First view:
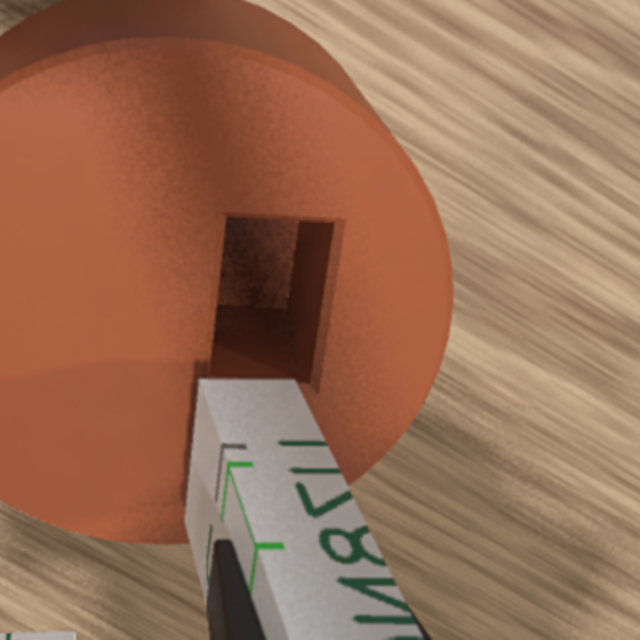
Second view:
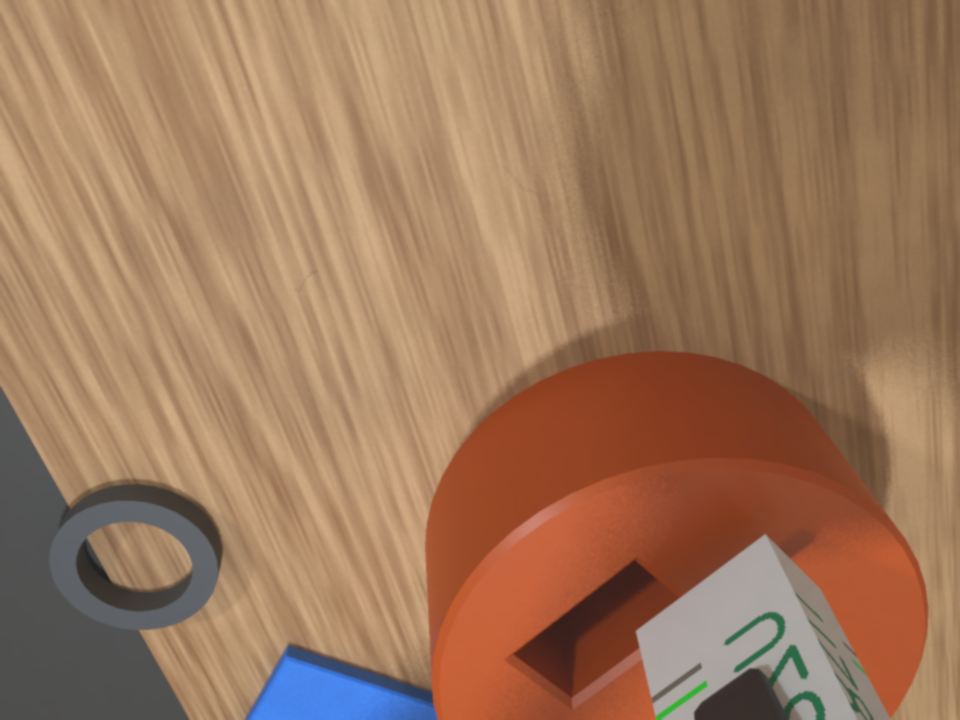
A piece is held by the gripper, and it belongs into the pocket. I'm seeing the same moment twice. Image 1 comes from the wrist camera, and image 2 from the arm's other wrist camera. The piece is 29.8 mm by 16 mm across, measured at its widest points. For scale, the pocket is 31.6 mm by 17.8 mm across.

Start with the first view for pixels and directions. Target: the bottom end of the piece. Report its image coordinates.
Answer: [237, 452]
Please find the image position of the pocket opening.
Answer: [270, 306]
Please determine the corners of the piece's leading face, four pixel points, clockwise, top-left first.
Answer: [199, 378], [294, 379], [273, 521], [184, 520]
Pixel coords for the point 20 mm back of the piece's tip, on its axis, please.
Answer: [266, 532]
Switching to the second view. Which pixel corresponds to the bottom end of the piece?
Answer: [727, 609]
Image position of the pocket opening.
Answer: [603, 636]
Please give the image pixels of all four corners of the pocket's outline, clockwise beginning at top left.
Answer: [513, 659], [636, 564], [694, 613], [573, 703]
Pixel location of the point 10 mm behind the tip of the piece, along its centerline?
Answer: [740, 645]
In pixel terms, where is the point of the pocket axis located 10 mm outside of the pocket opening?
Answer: [613, 674]
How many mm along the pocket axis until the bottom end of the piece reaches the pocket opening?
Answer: 9.4 mm
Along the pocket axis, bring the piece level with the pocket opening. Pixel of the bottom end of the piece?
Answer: [712, 576]
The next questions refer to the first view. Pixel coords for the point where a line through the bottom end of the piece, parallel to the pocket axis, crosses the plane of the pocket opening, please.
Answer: [232, 420]
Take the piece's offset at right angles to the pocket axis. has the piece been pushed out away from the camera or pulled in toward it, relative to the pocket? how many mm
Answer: pushed out away from the camera, 21.8 mm
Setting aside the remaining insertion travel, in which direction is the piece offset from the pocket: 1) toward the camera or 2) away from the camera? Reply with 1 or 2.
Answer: 2
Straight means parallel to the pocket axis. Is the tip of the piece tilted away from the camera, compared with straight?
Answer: No
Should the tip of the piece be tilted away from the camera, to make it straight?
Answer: Yes
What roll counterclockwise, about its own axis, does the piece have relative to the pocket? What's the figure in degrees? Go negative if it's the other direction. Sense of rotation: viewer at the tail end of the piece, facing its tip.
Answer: 0
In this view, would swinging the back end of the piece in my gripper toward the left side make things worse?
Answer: No
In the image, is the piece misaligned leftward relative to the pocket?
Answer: Yes
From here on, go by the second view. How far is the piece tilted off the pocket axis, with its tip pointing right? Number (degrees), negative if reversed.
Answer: 3
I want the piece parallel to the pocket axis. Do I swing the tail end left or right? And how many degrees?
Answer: 3° right
